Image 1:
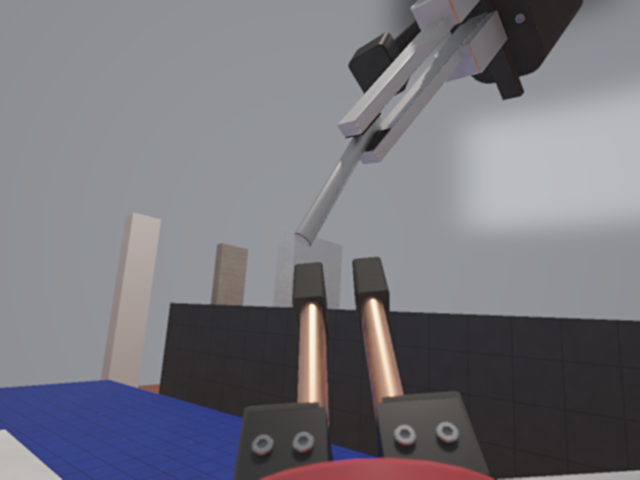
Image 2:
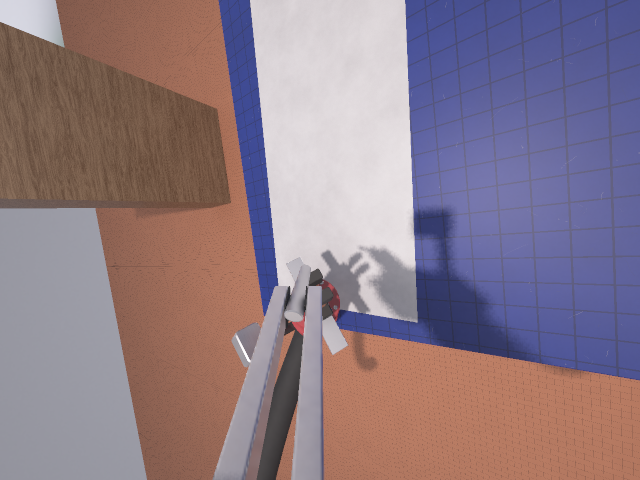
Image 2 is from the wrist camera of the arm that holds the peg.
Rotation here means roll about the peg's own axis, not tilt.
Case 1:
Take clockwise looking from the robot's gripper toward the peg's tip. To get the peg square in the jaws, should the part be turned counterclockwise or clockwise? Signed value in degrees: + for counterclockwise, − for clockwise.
15.1
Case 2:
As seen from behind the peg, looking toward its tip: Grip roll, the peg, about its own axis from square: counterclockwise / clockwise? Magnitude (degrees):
15.1° clockwise
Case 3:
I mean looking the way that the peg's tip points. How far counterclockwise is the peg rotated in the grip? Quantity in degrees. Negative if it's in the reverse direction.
-15.1
